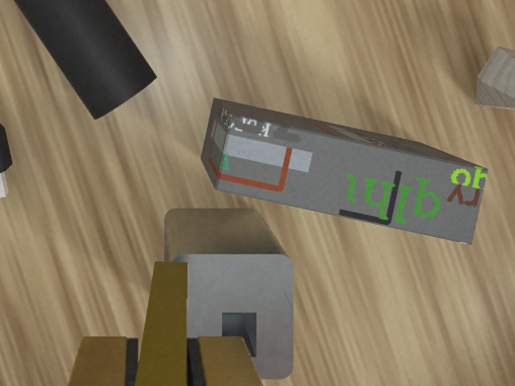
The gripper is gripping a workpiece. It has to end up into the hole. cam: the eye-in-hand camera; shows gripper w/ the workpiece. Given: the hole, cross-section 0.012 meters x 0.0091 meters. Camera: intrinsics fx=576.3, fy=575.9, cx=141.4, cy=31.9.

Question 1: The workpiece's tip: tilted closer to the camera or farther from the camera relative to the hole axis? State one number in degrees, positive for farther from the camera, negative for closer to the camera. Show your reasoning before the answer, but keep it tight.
If it were straight, the workpiece would be seen about 24° from end-on
It's seen about 23° from end-on
Its back end leans 24 - 23 = 1° closer to the camera, so its tip points farther from the camera
So: 1
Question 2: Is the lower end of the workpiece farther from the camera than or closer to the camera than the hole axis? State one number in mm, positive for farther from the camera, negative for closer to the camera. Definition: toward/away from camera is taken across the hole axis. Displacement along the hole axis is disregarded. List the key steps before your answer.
Tip at (171, 284), hole at (239, 334)
Gap along the axis ≈ 4.4 mm
Pushed straight in, it lands at (170, 276)
Its miss has a component of 71.9 px closer to the camera
Scale that way ≈ 3.74 px/mm
Offset = 71.9 / 3.74 = 19.2 mm
So: -19.2
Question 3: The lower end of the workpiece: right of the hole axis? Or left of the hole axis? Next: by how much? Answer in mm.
14.4 mm left
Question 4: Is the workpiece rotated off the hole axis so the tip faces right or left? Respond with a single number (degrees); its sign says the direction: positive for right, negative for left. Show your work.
Tip at (171, 284)
30 mm back along its center line: (166, 345)
If it were straight, that would be at (178, 347)
The difference has a component of 11.7 px left
At about 4.82 px/mm, that's 11.7 / 4.82 = 2.4 mm
Its back end leans asin(2.4 / 30) = 5° that way, so its tip points right
So: 5
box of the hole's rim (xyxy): [222, 312, 256, 357]
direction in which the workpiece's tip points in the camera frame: [0.08, 0.01, 1.00]
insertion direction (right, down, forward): [0.00, 0.00, 1.00]
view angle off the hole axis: 29°
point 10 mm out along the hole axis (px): (245, 355)
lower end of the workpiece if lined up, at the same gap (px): (242, 343)
